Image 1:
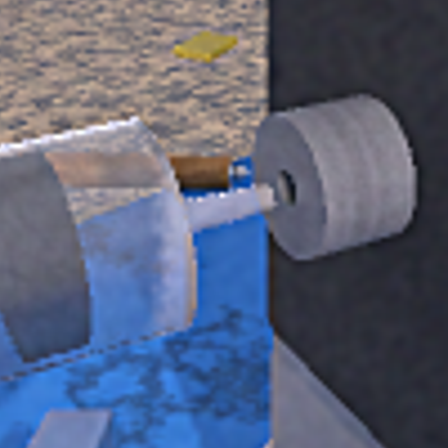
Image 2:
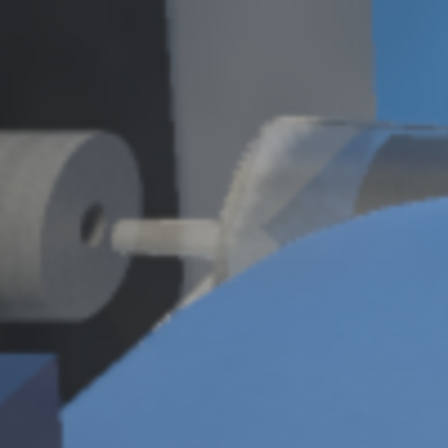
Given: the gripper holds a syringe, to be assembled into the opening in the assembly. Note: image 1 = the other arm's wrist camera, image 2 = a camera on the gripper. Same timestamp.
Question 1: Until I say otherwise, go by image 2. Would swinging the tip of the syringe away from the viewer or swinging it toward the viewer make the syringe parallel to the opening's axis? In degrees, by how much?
away, 2.7°

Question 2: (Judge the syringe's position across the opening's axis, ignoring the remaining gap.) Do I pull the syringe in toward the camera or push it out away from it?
Pull it in toward the camera, 2.2 mm.

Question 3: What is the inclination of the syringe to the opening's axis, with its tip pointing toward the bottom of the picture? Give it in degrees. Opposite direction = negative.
-2.2
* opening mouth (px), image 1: [287, 187]
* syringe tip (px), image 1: [268, 196]
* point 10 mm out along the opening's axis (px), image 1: [206, 208]
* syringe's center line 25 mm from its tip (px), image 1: [52, 250]
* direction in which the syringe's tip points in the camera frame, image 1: [0.88, -0.21, 0.42]
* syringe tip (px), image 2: [118, 235]
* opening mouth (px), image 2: [93, 225]
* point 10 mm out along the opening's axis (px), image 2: [202, 225]
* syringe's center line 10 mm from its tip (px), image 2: [228, 240]
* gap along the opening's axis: 1.4 mm
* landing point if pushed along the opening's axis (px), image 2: [104, 235]
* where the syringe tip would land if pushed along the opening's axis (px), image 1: [279, 193]
